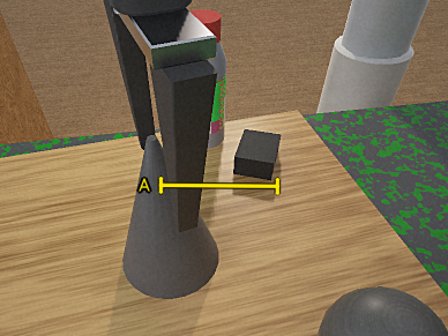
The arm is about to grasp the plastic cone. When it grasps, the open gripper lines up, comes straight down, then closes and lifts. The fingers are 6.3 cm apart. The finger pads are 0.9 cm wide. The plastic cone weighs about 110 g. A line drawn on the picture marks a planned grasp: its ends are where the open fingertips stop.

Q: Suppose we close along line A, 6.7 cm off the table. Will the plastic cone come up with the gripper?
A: No.
